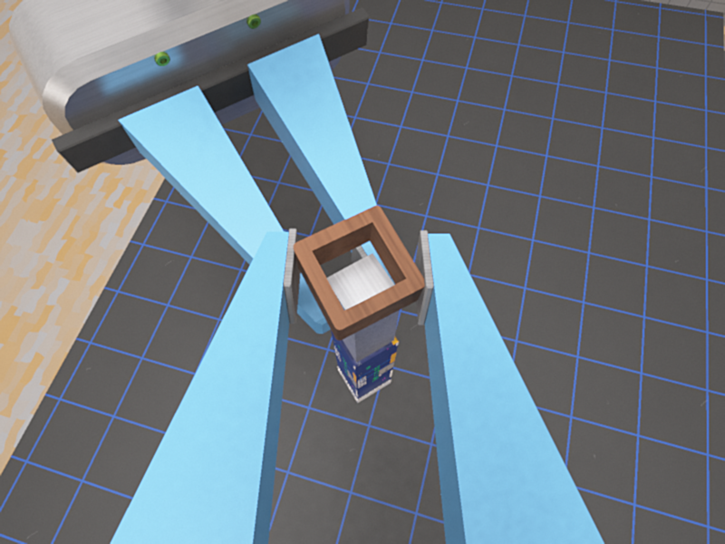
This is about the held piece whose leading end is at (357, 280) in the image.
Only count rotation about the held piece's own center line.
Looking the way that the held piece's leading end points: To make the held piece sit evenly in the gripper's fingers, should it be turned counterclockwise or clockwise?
clockwise
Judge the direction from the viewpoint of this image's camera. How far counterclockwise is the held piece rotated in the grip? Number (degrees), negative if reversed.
29
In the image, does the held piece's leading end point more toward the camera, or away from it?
away
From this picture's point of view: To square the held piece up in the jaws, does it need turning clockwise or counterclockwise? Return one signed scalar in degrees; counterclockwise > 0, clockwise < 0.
-29
